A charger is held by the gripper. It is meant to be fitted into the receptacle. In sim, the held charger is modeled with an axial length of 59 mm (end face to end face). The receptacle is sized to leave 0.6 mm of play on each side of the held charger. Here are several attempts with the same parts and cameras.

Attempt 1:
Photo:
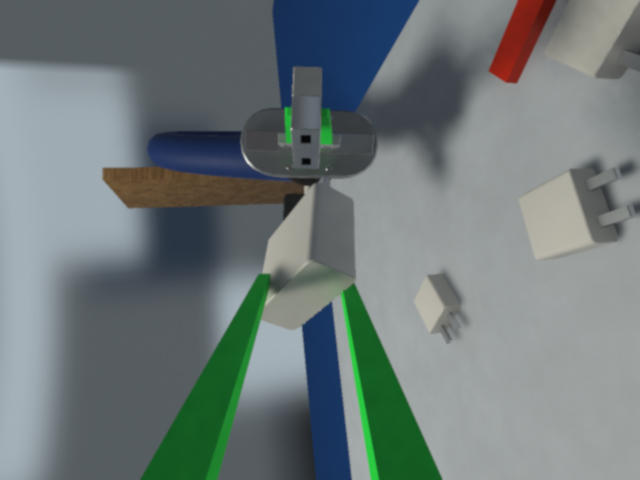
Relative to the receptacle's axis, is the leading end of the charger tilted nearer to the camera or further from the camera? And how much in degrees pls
Further, 25°

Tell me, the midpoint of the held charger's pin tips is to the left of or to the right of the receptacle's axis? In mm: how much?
Right, 3.2 mm

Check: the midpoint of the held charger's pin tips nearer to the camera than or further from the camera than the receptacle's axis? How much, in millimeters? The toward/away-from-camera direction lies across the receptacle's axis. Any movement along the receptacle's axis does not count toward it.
Nearer, 6.6 mm

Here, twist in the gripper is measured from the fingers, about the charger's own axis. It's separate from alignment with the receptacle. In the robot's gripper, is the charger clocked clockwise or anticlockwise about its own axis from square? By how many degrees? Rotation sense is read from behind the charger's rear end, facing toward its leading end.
Clockwise, 31°
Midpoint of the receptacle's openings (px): (306, 151)
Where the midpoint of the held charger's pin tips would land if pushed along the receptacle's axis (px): (312, 144)
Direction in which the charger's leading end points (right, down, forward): [0.04, -0.74, 0.68]

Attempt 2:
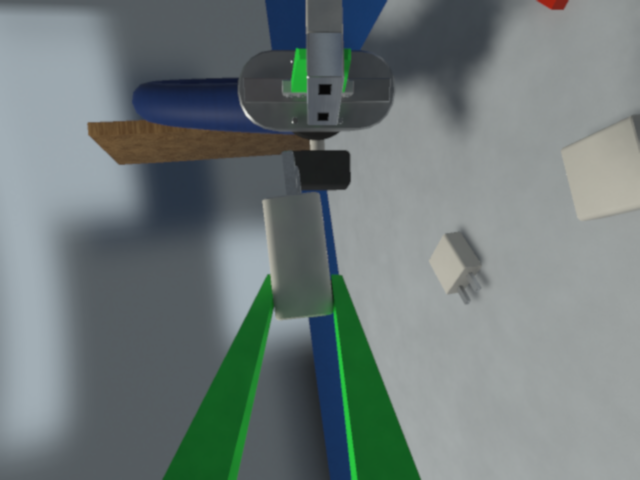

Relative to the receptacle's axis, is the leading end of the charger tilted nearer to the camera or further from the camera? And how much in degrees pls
Nearer, 6°

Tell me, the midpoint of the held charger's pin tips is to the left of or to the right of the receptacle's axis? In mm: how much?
Left, 14.1 mm

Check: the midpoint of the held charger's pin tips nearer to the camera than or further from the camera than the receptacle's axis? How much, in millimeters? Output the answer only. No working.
Nearer, 6.5 mm

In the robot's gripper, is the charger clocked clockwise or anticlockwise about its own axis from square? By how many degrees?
Anticlockwise, 3°
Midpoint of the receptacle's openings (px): (323, 104)
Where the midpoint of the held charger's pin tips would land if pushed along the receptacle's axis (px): (290, 95)
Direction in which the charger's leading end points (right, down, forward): [-0.12, -0.99, 0.06]

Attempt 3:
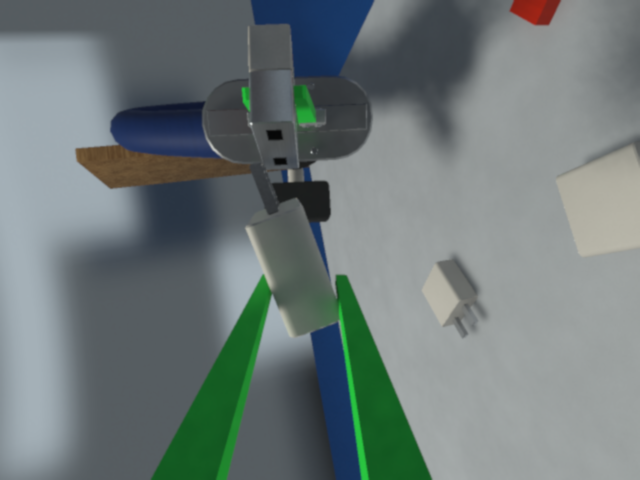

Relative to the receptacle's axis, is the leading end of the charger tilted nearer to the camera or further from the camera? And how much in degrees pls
Nearer, 21°

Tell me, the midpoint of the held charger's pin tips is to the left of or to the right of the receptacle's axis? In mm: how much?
Left, 7.8 mm

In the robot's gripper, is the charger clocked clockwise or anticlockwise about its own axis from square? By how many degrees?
Clockwise, 5°
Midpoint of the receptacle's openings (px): (277, 149)
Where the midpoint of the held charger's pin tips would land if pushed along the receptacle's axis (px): (256, 150)
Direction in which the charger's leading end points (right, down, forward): [-0.34, -0.92, -0.20]

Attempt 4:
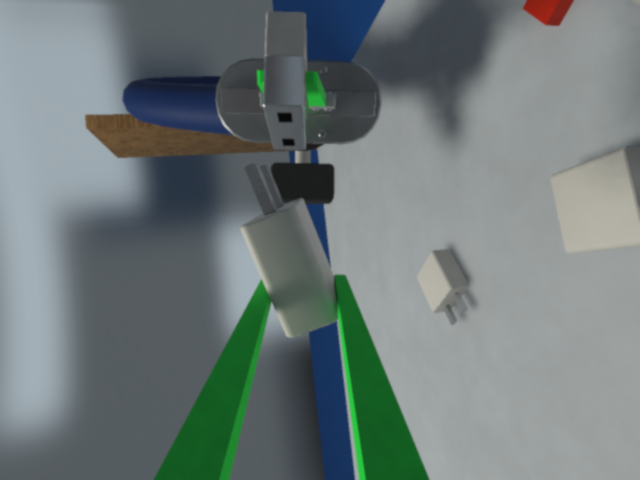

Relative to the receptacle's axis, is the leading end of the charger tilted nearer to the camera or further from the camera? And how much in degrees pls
Nearer, 16°

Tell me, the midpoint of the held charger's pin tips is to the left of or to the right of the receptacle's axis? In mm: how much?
Left, 11.0 mm

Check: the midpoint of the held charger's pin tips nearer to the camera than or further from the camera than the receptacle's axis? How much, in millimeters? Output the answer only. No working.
Nearer, 5.1 mm

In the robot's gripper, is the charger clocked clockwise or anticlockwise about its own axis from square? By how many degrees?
Anticlockwise, 2°
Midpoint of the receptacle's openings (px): (286, 130)
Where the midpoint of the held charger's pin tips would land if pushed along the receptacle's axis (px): (258, 122)
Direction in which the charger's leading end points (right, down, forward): [-0.36, -0.92, -0.16]

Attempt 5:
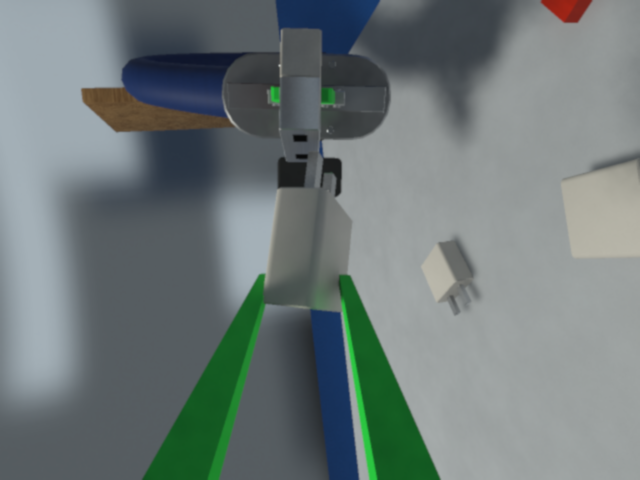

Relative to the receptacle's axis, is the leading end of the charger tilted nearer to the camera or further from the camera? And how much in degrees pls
Further, 6°

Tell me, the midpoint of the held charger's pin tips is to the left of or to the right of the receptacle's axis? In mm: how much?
Right, 9.4 mm

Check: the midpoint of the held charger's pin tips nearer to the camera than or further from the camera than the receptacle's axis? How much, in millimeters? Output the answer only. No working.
Further, 7.9 mm

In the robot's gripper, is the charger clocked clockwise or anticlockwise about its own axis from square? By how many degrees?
Anticlockwise, 18°
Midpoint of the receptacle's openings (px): (301, 148)
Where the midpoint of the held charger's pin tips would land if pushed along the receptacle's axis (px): (323, 154)
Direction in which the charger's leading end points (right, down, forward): [0.11, -0.98, 0.18]

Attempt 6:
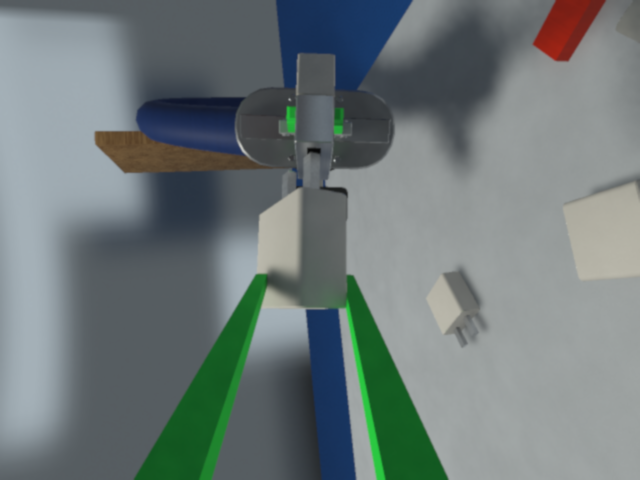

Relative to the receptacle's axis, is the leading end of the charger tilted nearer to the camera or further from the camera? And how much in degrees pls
0°

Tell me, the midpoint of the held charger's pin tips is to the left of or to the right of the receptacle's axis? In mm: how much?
Left, 5.8 mm

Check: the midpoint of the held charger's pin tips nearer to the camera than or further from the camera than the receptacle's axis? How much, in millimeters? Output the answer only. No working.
Further, 1.4 mm

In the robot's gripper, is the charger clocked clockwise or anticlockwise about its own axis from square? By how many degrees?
Clockwise, 27°
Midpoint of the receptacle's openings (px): (313, 163)
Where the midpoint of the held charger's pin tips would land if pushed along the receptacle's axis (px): (299, 164)
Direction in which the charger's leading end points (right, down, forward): [0.01, -0.98, 0.19]
